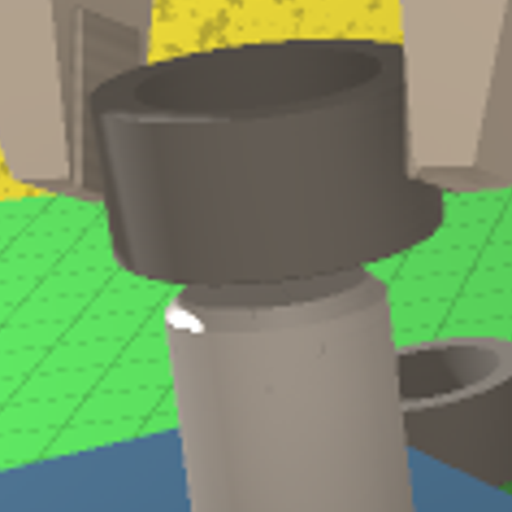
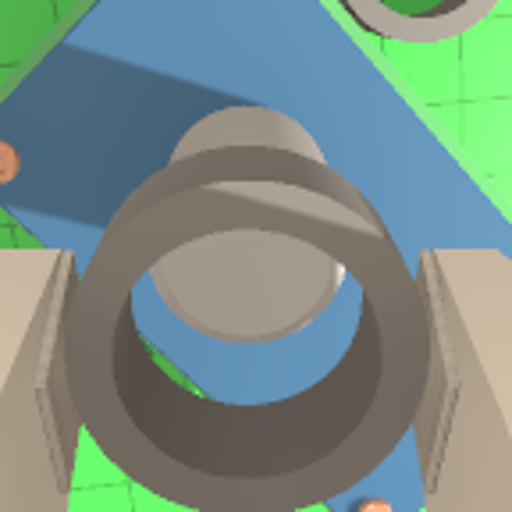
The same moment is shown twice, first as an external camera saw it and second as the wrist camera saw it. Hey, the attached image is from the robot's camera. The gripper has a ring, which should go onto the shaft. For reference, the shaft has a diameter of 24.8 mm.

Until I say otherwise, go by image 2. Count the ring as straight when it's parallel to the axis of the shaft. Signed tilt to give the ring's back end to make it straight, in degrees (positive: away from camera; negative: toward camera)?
+2°
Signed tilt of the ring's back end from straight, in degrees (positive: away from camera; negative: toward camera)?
-2°
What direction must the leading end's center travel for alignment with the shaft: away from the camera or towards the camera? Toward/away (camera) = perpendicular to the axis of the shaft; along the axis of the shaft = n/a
Towards
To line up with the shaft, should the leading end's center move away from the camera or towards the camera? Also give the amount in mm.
3.9 mm towards
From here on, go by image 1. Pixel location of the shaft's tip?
(274, 283)
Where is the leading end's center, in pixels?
(280, 235)
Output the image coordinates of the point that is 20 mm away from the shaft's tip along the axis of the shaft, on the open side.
(251, 106)
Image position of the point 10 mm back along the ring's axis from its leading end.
(268, 149)
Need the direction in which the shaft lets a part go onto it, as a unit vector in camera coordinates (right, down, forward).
[0.06, 0.95, 0.32]
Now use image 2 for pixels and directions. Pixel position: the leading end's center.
(246, 301)
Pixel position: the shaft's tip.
(247, 257)
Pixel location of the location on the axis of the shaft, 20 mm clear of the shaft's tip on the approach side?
(247, 322)
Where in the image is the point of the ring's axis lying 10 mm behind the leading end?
(246, 332)
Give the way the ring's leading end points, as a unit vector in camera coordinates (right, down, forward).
[0.00, -0.39, 0.92]
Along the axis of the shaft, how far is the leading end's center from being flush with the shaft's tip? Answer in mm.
4.4 mm
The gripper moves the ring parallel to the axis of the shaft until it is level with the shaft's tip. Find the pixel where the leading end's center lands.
(246, 287)
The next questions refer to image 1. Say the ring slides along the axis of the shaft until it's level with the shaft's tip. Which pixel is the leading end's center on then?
(285, 274)
